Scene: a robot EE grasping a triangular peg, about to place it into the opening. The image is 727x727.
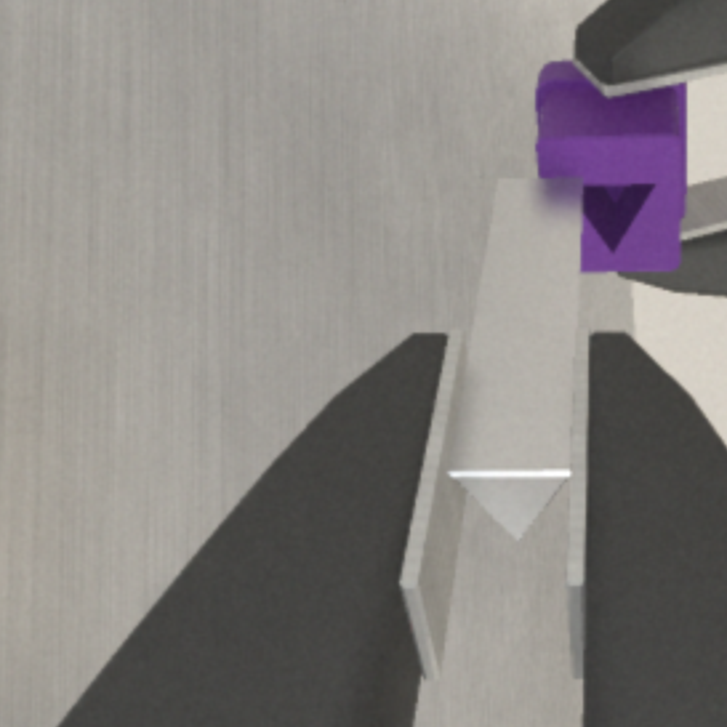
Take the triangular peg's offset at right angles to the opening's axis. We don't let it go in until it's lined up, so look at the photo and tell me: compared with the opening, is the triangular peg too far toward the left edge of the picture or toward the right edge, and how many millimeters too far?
Toward the left edge, 10 mm

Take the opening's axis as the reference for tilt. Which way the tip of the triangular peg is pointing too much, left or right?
It points too much to the left.

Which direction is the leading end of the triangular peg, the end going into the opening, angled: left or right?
left

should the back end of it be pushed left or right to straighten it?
left
